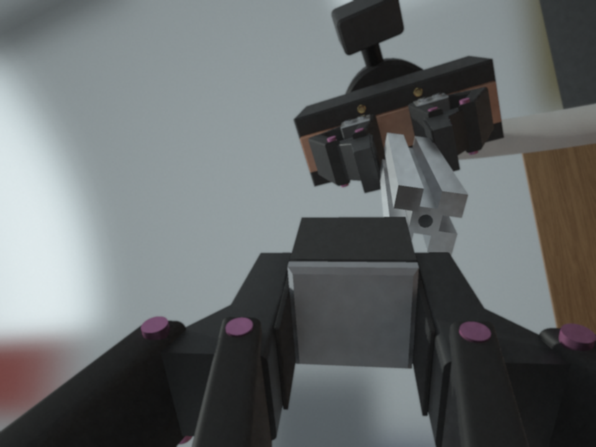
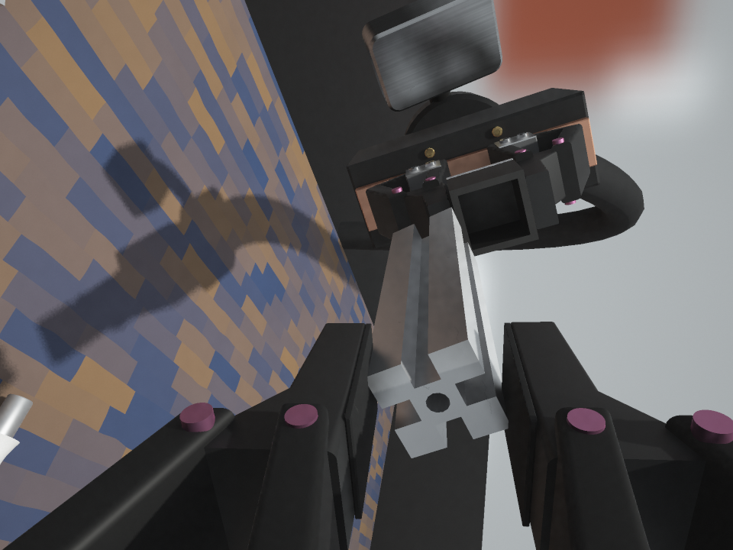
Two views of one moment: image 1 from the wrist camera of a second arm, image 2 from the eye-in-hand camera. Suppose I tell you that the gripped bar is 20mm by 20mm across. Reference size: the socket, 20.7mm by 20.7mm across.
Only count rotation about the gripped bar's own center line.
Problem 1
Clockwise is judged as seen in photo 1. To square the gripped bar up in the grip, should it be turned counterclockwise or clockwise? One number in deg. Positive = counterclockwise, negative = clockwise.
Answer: 23
